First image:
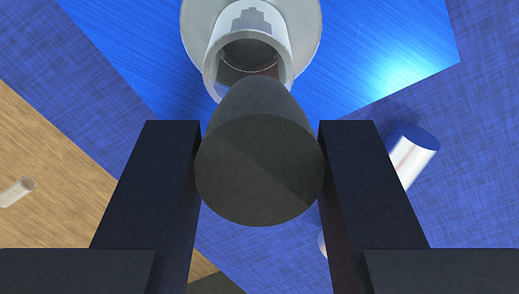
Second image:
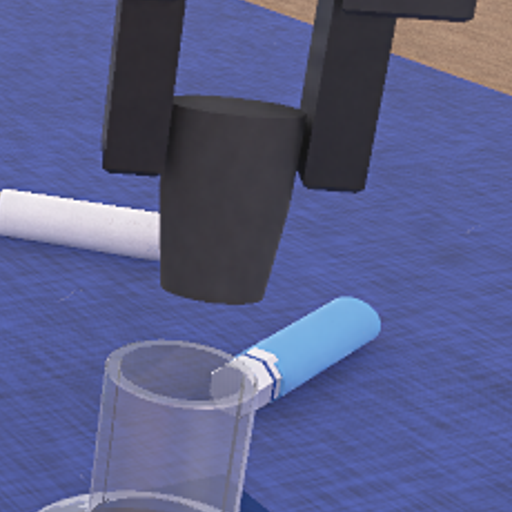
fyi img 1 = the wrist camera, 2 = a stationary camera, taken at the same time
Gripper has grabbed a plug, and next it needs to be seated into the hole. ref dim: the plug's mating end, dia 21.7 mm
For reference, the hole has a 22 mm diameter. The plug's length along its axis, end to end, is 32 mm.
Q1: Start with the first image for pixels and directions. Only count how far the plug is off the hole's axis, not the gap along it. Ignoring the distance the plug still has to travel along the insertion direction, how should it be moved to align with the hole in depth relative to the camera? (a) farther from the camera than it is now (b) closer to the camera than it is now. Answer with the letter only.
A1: b
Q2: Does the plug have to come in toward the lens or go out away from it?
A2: in
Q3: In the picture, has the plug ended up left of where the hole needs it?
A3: No
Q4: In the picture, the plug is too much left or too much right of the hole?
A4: Too much right
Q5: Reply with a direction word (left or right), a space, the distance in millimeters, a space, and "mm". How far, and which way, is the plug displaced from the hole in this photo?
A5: right 3.0 mm
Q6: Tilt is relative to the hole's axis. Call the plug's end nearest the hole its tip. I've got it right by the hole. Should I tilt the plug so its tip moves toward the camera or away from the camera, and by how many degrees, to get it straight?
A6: Tip toward the camera, 8°
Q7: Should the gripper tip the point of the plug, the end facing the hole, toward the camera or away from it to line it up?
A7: Toward the camera
